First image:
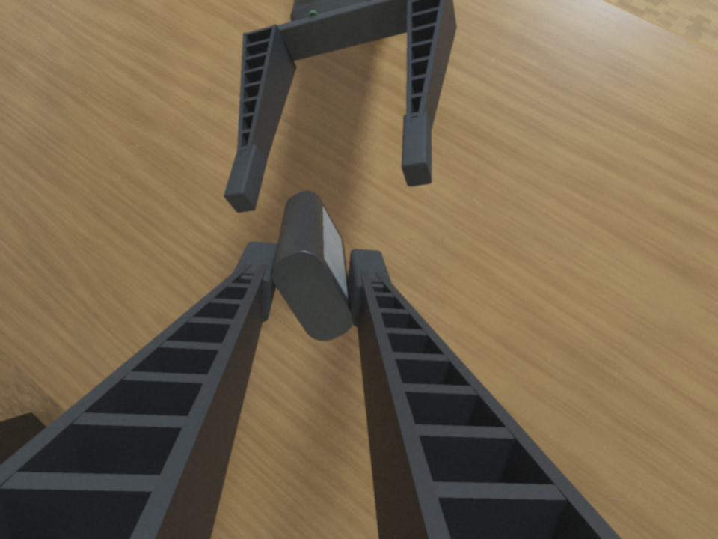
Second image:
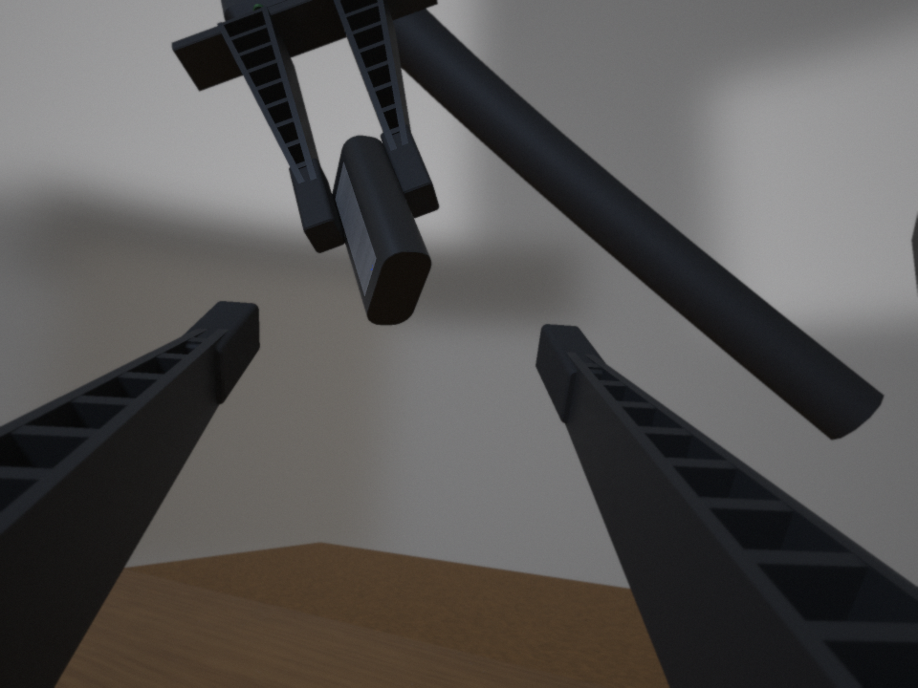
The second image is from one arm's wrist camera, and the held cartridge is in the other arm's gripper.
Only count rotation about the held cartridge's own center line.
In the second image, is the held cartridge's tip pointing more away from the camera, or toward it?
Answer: Toward

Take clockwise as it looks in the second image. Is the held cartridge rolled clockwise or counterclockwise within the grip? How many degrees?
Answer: 32° clockwise

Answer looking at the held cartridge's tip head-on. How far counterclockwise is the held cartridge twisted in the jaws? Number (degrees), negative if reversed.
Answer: -32

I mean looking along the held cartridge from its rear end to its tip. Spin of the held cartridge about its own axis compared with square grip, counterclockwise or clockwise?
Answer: Counterclockwise

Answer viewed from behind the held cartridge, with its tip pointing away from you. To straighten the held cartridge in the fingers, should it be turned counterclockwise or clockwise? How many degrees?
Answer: 32° clockwise
